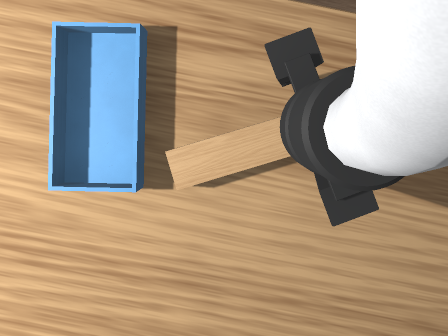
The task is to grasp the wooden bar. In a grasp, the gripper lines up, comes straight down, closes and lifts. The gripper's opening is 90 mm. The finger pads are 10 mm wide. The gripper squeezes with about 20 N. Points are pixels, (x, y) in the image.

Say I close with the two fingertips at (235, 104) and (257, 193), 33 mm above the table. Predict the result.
The fingers miss it, and close on air.
